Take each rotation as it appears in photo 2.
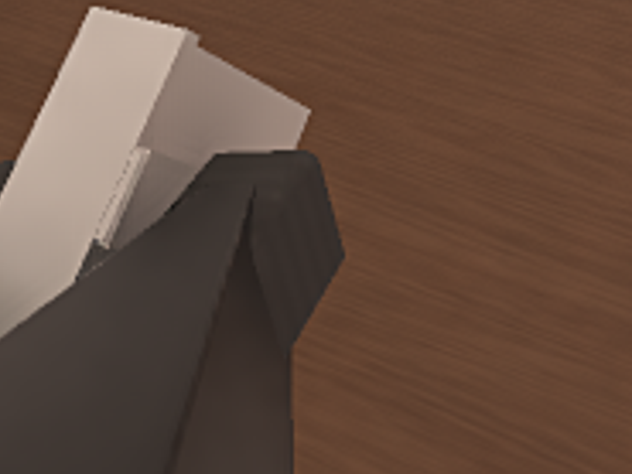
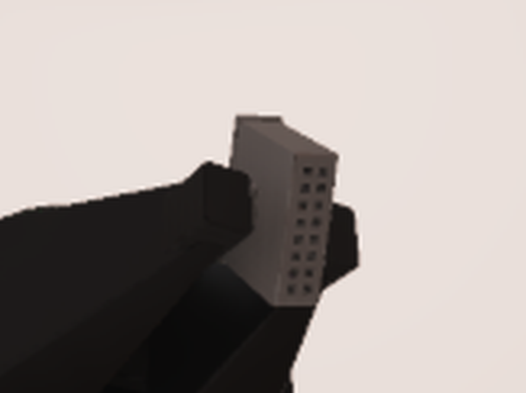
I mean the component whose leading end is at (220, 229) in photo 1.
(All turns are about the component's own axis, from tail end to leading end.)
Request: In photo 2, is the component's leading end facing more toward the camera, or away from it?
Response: Toward

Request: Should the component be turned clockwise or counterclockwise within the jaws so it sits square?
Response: Clockwise
